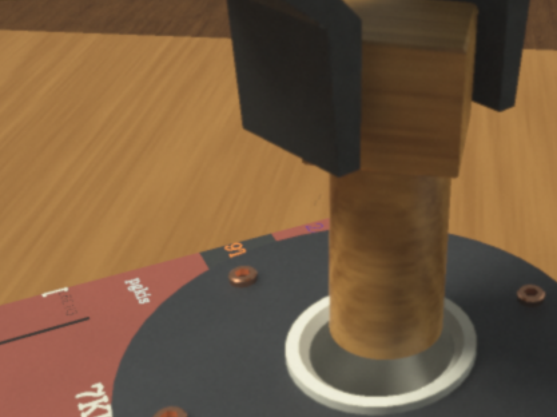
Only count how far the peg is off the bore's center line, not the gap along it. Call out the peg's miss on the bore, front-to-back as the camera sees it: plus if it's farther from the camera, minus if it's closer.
+1.8 mm
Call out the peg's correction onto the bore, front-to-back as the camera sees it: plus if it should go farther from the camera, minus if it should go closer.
-1.8 mm
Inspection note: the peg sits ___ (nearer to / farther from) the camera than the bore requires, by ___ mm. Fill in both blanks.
Farther from, 1.8 mm
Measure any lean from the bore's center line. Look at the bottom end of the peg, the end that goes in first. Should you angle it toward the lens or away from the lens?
away
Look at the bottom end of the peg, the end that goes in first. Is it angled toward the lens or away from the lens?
toward
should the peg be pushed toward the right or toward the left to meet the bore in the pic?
toward the left
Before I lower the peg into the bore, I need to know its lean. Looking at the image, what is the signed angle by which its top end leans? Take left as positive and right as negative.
-2°
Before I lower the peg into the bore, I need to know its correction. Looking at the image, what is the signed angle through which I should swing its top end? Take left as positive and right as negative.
2°
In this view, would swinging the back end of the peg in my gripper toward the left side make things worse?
No
